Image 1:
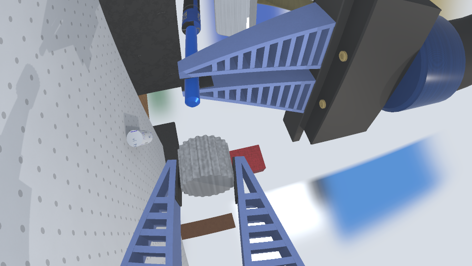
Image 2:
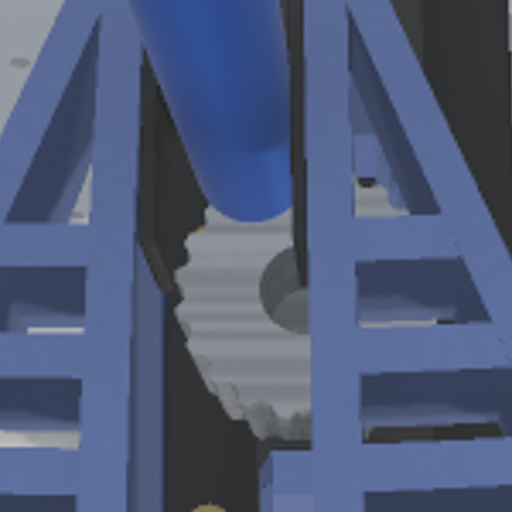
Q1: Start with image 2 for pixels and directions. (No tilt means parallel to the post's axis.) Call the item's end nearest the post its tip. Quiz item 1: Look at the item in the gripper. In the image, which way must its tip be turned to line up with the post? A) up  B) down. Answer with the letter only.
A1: B
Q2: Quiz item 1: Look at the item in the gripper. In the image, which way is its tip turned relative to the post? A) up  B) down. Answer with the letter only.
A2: A
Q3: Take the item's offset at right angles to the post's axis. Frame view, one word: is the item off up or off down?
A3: down
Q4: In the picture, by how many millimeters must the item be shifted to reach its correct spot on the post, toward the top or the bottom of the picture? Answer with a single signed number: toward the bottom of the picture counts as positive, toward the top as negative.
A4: -3 mm
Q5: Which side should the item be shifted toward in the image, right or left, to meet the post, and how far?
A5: Left, 2 mm
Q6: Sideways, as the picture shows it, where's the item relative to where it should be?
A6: Too far right
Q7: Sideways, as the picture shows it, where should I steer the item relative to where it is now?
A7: Further left
